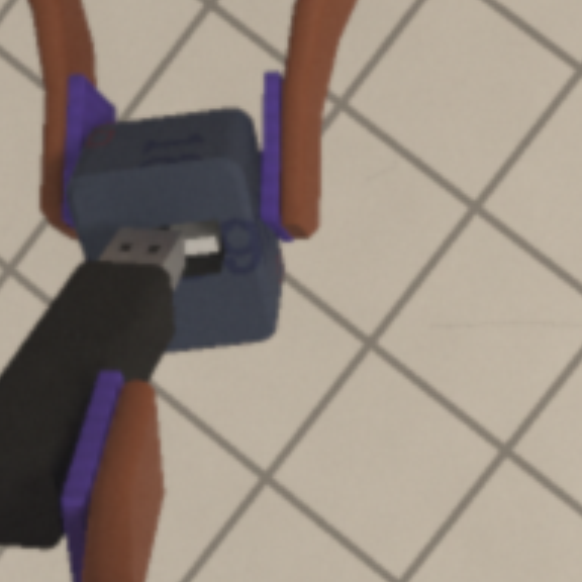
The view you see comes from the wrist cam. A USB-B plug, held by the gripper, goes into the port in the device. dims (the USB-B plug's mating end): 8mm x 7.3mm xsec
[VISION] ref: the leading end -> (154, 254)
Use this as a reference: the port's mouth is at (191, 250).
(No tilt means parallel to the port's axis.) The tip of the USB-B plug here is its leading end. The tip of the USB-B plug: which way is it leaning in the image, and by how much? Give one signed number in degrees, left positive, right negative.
-8.4°

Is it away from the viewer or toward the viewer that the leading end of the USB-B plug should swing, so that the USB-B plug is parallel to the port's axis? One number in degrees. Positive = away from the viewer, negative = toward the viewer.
-1.5

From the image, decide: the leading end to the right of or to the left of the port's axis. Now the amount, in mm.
4.4 mm left

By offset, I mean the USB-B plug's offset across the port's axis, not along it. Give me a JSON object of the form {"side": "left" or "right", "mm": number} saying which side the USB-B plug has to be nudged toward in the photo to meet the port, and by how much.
{"side": "right", "mm": 4.4}

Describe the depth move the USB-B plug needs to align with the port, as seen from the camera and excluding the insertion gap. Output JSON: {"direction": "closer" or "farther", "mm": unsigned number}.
{"direction": "farther", "mm": 0.8}

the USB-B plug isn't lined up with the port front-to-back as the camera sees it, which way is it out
forward, toward the camera
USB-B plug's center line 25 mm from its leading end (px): (92, 354)
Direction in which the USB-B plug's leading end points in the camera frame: [0.14, -0.46, 0.87]
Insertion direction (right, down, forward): [0.01, -0.52, 0.85]
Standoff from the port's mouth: 4.6 mm
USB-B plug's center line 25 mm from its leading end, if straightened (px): (123, 367)
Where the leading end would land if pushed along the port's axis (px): (159, 236)
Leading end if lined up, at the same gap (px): (187, 268)
